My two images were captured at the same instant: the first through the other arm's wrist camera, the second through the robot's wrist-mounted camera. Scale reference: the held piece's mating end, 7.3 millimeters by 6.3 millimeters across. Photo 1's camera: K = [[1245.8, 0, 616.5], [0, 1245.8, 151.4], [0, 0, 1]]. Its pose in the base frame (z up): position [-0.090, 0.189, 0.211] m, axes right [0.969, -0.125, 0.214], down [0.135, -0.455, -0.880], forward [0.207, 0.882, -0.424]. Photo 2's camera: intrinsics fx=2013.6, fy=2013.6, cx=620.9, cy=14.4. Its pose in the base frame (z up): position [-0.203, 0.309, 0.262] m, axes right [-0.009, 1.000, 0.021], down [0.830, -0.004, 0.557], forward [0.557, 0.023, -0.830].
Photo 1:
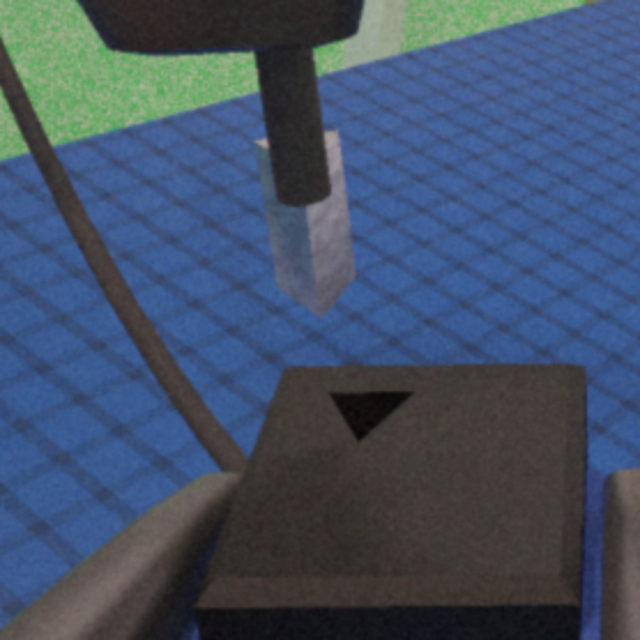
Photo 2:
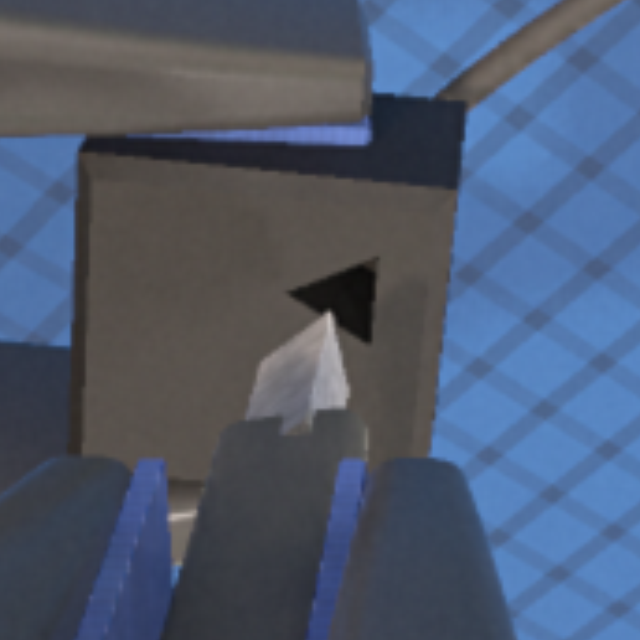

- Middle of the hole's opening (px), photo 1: [367, 408]
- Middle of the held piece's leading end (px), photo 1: [318, 295]
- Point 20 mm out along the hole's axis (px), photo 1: [346, 236]
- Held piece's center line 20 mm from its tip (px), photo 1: [291, 101]
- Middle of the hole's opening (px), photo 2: [344, 298]
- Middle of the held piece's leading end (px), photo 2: [313, 352]
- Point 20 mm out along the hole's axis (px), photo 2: [317, 425]
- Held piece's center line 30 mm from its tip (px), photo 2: [259, 588]
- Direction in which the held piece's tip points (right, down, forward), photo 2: [-0.02, -0.36, 0.93]
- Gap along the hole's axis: 0.0143 m
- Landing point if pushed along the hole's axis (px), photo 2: [333, 267]
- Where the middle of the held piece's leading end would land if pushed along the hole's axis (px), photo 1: [335, 416]
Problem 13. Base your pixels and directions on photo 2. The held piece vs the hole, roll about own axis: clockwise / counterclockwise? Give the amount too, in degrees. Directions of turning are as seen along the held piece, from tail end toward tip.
Counterclockwise, 15.4°
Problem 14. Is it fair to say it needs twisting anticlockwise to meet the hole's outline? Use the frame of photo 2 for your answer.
No
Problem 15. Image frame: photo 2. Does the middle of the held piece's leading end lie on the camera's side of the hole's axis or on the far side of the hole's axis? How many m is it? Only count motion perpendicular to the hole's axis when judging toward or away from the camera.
Camera's side, 0.0028 m
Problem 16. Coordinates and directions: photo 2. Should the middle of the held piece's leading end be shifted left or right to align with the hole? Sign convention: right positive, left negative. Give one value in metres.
0.0015
